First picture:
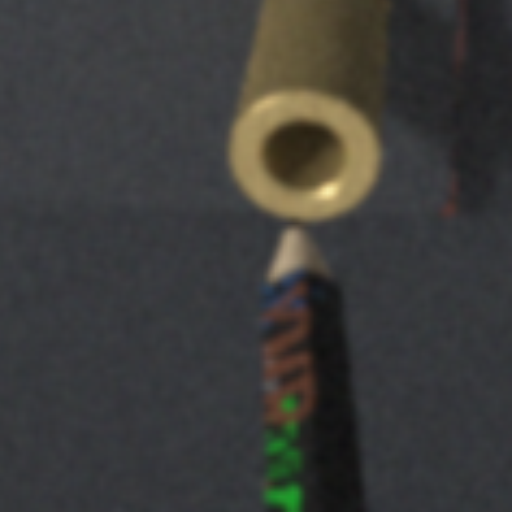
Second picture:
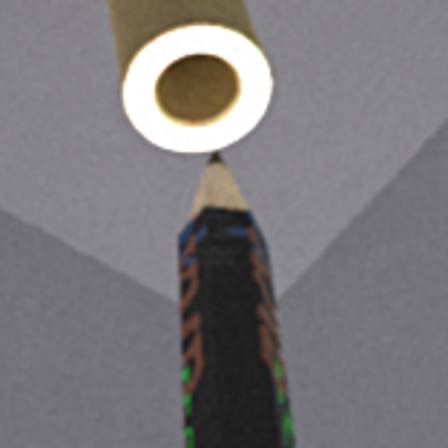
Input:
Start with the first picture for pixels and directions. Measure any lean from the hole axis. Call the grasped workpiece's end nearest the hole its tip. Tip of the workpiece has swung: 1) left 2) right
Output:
1
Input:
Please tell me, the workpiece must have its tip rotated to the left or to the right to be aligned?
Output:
To the right.
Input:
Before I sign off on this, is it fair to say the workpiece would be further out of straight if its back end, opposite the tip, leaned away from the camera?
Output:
No
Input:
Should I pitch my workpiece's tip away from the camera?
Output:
No.
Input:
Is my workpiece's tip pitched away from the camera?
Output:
Yes.
